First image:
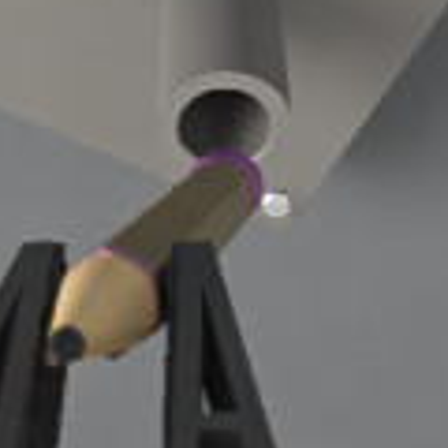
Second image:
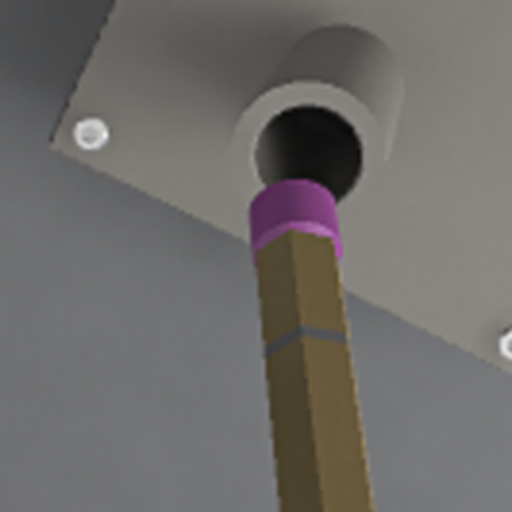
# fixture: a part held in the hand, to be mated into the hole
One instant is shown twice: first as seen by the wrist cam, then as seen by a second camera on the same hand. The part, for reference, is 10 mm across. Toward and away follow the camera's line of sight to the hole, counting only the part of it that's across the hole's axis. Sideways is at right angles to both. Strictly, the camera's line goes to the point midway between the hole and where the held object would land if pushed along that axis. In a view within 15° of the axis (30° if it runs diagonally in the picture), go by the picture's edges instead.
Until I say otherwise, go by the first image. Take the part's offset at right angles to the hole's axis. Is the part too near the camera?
Yes
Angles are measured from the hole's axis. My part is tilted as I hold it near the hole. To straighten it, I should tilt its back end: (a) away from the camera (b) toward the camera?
a
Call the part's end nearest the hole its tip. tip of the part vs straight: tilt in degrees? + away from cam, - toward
+27.7°
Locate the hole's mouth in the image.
[225, 129]
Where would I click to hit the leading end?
[228, 185]
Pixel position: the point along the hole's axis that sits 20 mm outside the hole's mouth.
[227, 213]
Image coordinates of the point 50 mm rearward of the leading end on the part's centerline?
[155, 257]
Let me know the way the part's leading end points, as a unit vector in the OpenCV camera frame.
[0.13, -0.13, 0.98]
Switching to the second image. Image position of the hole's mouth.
[307, 157]
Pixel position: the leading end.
[291, 206]
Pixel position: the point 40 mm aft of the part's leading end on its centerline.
[325, 485]
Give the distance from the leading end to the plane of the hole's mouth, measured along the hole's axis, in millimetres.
16 mm
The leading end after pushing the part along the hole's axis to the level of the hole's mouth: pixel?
[306, 171]
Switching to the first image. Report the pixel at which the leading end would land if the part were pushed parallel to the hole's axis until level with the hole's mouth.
[226, 119]
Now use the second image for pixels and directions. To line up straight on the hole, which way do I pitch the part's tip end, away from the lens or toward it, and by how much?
Away from the lens, 21.6°
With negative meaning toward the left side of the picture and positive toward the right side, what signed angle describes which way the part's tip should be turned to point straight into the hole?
+19.8°
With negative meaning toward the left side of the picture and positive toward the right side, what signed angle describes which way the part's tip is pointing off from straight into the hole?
-19.8°
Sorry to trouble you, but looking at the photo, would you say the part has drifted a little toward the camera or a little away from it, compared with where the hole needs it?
away
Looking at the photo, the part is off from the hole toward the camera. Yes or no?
No
